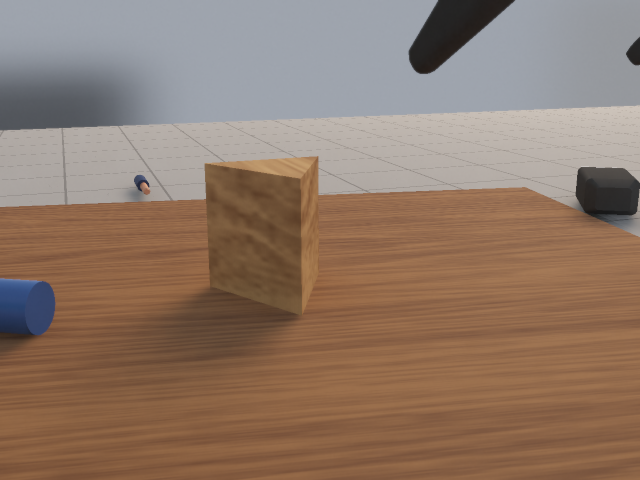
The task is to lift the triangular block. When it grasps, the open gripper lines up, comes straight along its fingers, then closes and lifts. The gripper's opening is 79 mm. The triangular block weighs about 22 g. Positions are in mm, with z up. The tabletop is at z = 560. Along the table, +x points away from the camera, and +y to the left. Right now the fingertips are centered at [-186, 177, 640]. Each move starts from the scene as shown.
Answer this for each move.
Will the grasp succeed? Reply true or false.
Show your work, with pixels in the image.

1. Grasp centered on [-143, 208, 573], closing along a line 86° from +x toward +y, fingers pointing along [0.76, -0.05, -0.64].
Open fingertips: [274, 265] and [515, 269]
Their height above the table: 13 mm
Way in: a finger hits the triangular block at [271, 253].
Answer: false

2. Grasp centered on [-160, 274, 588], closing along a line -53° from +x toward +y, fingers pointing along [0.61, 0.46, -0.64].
Open fingertips: [48, 260] and [289, 218]
Their height above the table: 28 mm
Way in: a finger hits the triangular block at [304, 195].
Answer: false

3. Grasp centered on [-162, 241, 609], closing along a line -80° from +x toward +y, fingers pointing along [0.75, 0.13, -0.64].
Open fingertips: [151, 173] and [419, 165]
Their height above the table: 49 mm
Way in: clear.
Between the pads: nothing. They close 9 mm short of it.
Answer: false
